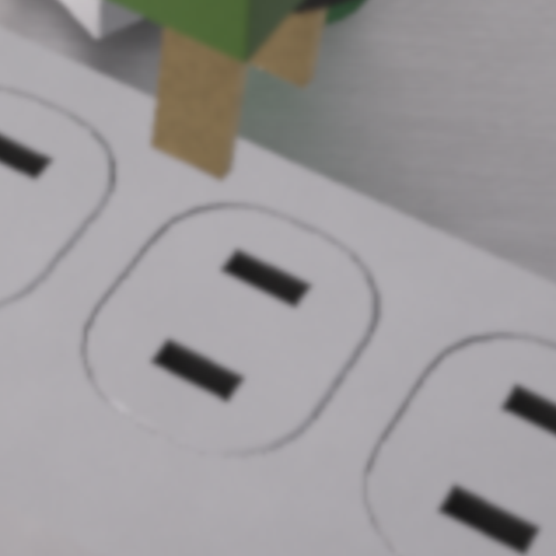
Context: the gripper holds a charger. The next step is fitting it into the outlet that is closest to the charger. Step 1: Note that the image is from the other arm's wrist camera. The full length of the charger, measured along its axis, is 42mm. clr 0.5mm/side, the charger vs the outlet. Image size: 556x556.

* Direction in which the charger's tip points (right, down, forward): [-0.04, 0.69, 0.73]
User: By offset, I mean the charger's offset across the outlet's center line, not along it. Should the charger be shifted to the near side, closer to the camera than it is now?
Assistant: No
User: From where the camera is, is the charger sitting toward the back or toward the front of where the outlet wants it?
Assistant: front
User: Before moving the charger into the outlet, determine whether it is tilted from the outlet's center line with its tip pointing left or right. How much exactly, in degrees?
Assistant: 2° left
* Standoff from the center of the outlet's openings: 33.5 mm
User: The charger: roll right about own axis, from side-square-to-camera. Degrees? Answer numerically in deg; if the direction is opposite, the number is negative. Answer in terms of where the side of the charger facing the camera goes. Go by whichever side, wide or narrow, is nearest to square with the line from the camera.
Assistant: -25
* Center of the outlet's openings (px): (232, 322)
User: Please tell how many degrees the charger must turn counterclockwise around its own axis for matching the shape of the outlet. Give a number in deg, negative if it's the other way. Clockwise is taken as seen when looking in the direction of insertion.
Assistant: 1
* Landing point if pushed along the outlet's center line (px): (204, 371)
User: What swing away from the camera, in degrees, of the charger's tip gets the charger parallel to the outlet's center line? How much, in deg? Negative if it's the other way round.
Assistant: 4
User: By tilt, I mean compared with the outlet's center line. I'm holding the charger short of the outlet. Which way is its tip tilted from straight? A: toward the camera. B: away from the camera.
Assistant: A
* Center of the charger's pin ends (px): (233, 115)
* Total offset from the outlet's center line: 6.2 mm
